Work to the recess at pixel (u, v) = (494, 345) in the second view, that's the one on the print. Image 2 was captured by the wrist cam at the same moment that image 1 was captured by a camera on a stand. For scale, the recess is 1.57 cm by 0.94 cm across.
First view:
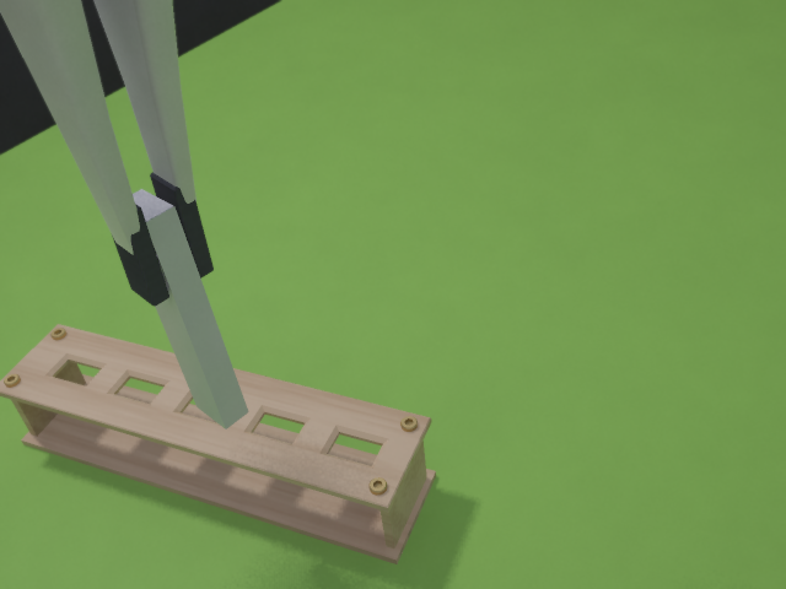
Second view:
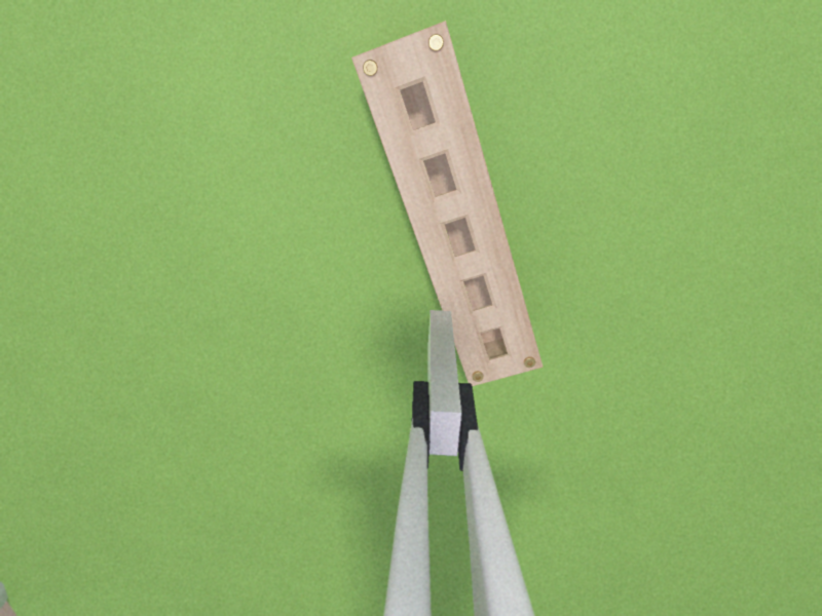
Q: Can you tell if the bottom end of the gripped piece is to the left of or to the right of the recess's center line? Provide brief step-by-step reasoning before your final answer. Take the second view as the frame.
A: Tip at (439, 327), recess at (494, 345)
Gap along the axis ≈ 25.7 mm
Pushed straight in, it lands at (438, 299)
Its miss has a component of 49.1 px left
Scale that way ≈ 2.17 px/mm
Offset = 49.1 / 2.17 = 22.6 mm
So: Left

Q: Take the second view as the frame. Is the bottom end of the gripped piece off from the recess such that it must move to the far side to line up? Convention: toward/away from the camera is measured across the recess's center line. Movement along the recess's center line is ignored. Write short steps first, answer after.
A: The second view: tip at (439, 327), recess at (494, 345)
The first view: tip at (222, 410), recess at (354, 446)
Let g be the gap along the axis, d the offset away from the second view's camera, and s the offset to the right in the second view
s ≈ -22.6 mm
In the second view it looks -12.3 mm out along the axis: 0.52 g + 0.85 d + 0.07 s = -12.3
In the first view it looks 17.9 mm out along the axis: 0.64 g - 0.51 d + 0.58 s = 17.9
Solving: g = 25.8 mm, d = -28.4 mm
So: Yes

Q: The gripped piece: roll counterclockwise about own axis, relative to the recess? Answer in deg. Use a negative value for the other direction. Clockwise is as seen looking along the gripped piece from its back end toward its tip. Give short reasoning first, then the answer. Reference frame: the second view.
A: Across its tip, its midline runs from (429, 326) to (449, 327)
Matched to the recess, that would run from (429, 329) to (449, 324)
So it's rolled about 22° clockwise
So: -22

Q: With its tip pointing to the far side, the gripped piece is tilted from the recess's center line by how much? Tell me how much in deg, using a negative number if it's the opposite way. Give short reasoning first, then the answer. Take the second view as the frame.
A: If it were straight, the gripped piece would be seen about 29° from end-on
It's seen about 25° from end-on
Its back end leans 29 - 25 = 4° to the near side, so its tip points to the far side
So: 4

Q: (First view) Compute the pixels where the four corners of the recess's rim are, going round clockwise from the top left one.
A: (338, 429), (382, 441), (371, 463), (326, 451)

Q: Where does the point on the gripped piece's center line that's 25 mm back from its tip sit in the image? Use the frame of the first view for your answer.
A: (198, 348)

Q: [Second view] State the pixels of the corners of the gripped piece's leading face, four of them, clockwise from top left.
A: (430, 309), (451, 310), (448, 343), (428, 342)

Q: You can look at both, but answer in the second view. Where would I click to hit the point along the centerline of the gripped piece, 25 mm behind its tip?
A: (440, 356)

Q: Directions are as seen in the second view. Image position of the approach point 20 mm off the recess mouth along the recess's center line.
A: (500, 369)

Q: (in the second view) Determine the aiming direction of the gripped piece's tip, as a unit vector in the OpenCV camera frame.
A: [0.03, -0.39, 0.92]

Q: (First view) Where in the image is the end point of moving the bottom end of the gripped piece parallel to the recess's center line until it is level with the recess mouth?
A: (240, 464)
